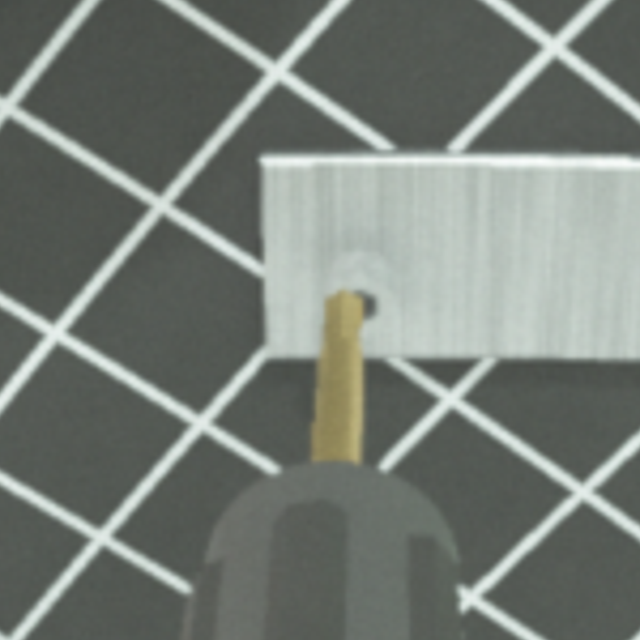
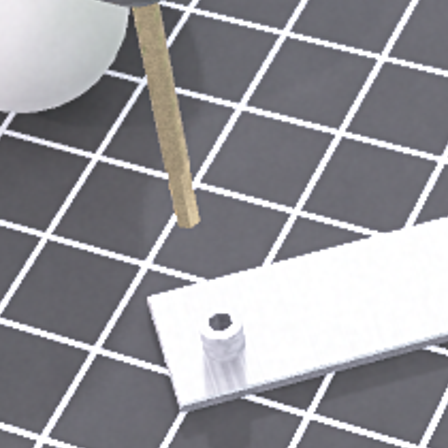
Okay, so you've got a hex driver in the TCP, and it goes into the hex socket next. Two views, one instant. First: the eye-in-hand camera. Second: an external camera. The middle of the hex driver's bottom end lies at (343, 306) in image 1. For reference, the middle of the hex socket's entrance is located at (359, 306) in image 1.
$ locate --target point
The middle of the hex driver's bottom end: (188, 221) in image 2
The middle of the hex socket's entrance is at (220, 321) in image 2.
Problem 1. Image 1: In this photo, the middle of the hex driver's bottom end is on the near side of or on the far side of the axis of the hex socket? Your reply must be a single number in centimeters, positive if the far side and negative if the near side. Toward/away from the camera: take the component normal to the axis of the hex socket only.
-0.7
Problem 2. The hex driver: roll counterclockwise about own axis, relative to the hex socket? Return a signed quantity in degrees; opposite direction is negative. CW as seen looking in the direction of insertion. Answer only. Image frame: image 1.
0
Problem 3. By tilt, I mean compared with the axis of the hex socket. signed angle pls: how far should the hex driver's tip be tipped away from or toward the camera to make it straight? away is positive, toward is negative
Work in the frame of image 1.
-5°
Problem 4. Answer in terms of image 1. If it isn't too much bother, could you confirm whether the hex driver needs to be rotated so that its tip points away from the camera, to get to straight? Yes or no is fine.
No
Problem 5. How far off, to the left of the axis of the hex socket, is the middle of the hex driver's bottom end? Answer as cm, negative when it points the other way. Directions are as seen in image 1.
0.1
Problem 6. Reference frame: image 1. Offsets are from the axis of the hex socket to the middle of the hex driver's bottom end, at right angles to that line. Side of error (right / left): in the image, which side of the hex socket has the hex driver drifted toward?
Left
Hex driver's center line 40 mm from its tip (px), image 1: (333, 538)
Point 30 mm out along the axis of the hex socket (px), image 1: (354, 487)
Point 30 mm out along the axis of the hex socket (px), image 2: (194, 178)
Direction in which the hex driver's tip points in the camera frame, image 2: [0.13, 0.67, 0.73]
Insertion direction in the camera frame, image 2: [0.11, 0.60, 0.79]
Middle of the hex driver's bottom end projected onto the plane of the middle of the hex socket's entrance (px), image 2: (200, 284)
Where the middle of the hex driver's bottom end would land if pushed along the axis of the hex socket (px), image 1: (346, 232)
